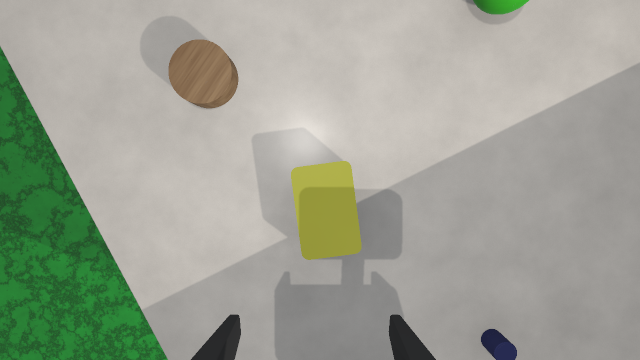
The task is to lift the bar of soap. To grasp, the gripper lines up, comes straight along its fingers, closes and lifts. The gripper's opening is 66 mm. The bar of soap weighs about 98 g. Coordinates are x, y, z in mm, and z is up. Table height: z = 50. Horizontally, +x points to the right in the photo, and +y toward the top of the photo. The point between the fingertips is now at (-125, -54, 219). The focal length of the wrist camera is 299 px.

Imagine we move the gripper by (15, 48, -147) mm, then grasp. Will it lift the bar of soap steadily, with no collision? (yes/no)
no

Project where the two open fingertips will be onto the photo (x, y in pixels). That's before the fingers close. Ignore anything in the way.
(298, 191) and (369, 191)

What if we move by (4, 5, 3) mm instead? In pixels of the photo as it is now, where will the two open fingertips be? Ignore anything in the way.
(248, 315) and (400, 315)

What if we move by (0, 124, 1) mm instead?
(236, 37) and (392, 37)

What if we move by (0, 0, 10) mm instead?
(233, 336) and (395, 336)

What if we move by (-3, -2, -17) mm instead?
(243, 309) and (375, 310)

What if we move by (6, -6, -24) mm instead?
(263, 312) and (389, 312)

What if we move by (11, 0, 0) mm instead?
(264, 324) and (413, 324)

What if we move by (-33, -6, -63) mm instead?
(214, 282) and (315, 282)
